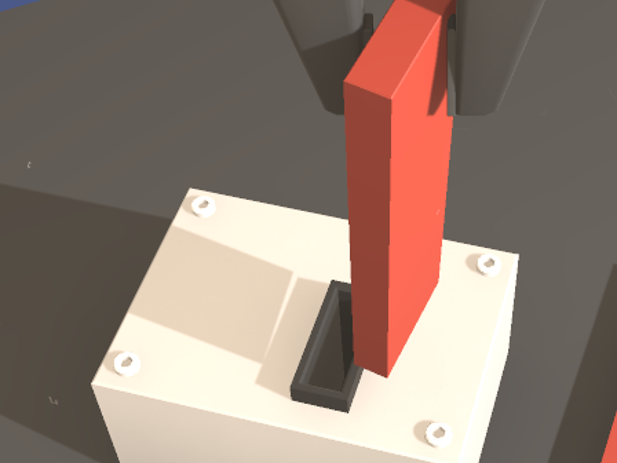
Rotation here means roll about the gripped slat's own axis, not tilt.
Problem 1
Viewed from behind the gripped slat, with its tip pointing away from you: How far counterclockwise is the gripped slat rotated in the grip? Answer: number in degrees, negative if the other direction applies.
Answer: -24

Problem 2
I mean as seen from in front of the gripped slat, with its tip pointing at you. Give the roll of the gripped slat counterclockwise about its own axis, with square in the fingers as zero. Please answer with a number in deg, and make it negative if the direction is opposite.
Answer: 24

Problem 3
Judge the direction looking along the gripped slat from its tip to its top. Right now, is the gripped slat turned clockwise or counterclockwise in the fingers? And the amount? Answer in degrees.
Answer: counterclockwise, 24°
